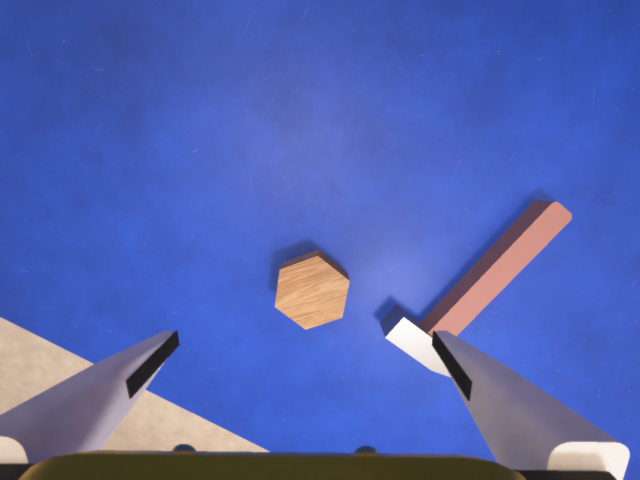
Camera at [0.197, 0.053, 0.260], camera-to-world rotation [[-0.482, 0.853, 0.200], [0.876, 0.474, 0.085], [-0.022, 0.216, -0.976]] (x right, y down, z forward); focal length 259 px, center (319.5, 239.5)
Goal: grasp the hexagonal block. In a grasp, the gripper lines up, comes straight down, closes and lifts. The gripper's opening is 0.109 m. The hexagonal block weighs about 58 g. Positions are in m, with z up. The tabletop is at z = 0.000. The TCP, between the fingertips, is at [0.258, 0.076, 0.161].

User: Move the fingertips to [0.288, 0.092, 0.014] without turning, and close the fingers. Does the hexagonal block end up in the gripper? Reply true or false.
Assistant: true

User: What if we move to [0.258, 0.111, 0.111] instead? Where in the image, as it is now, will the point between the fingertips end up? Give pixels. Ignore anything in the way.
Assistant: [359, 315]

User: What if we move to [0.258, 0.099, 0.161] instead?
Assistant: [349, 360]
